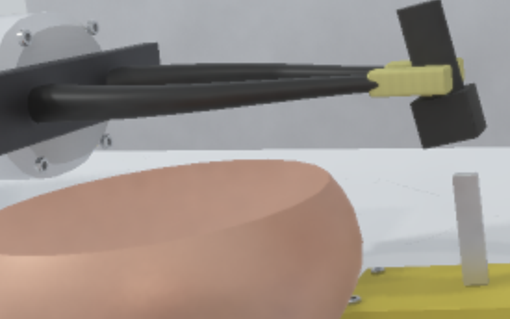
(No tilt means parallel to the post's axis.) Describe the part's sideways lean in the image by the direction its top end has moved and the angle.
Left, 9.4°

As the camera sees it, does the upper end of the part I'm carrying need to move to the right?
Yes

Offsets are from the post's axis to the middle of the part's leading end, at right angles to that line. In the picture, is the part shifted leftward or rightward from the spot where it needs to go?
It's shifted leftward.

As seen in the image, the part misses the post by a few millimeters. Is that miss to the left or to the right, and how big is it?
To the left, 1.7 mm

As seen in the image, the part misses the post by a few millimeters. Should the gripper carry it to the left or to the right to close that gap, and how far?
To the right, 1.7 mm

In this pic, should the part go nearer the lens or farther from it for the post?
Nearer
